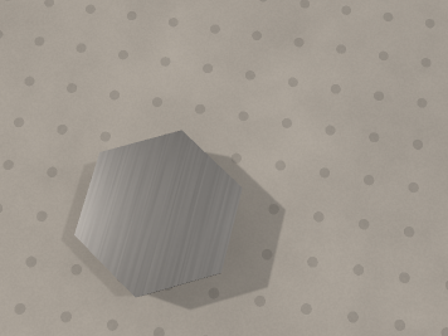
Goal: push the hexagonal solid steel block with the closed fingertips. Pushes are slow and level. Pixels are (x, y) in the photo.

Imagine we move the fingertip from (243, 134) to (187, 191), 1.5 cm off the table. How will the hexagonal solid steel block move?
It slides along with almost no turn.
